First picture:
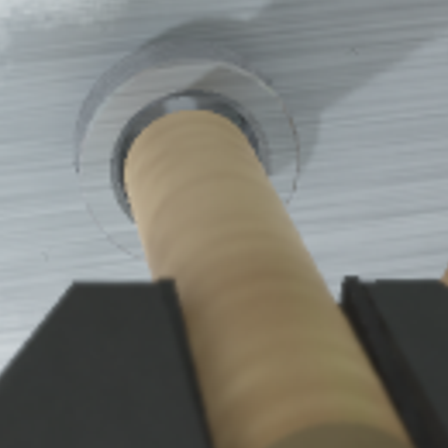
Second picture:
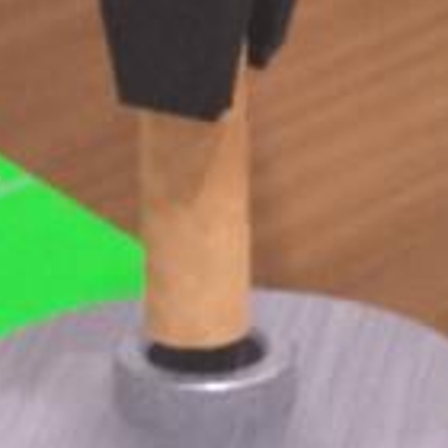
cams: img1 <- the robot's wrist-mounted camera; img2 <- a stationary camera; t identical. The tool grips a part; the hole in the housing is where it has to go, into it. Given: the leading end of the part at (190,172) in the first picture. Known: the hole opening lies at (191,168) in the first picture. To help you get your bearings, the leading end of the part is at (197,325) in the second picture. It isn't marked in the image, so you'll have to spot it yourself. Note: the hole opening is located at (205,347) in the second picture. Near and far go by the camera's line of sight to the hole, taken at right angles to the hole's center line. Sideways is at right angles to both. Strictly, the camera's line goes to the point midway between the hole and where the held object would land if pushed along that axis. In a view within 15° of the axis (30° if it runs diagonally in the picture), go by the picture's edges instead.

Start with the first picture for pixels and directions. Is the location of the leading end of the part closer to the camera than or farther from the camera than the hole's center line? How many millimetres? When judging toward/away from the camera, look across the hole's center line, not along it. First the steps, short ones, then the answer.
The first picture: leading end at (190,172), hole at (191,168)
The second picture: leading end at (197,325), hole at (205,347)
Let g be the gap along the axis, d the offset away from the first picture's camera, and s the offset to the right in the first picture
s ≈ -0.3 mm
In the first picture it looks 0.3 mm out along the axis: 0.38 g + 0.92 d = 0.3
In the second picture it looks 2.5 mm out along the axis: 0.91 g + 0.05 d + 0.42 s = 2.5
Solving: g = 2.9 mm, d = -0.9 mm
Answer: 0.9 mm closer
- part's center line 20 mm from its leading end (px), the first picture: (227,263)
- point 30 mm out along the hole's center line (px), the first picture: (251,311)
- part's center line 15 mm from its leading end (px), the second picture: (195,205)
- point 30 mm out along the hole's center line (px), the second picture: (200,105)
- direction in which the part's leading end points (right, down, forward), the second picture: [0.00, 0.95, 0.32]
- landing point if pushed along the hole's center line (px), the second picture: (198,348)
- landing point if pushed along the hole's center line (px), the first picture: (185,161)
